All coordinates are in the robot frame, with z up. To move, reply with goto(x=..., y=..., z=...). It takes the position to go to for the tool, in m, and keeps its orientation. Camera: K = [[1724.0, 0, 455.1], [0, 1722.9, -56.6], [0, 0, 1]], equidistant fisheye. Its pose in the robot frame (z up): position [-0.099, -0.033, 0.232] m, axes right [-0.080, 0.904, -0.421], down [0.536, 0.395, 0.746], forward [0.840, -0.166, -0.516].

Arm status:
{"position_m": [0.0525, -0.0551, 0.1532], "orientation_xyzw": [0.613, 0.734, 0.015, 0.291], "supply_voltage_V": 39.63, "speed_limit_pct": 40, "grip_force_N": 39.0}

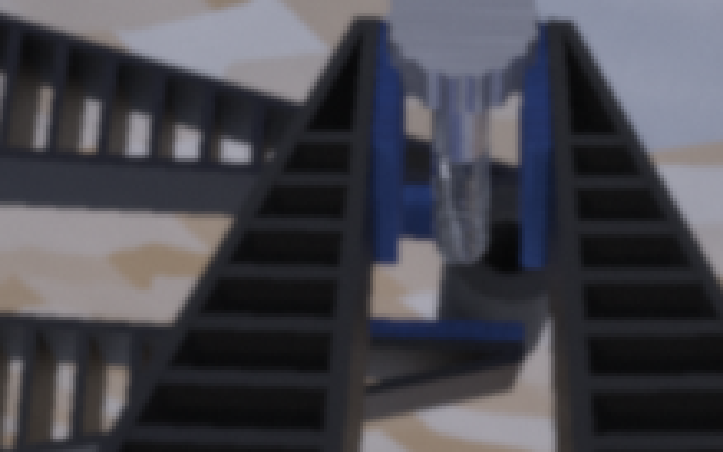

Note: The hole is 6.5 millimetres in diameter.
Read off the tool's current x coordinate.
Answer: 0.0525 m

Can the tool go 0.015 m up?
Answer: goto(x=0.0525, y=-0.0551, z=0.1682)

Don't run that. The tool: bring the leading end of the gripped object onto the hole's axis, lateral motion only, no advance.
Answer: goto(x=0.0523, y=-0.0503, z=0.1506)
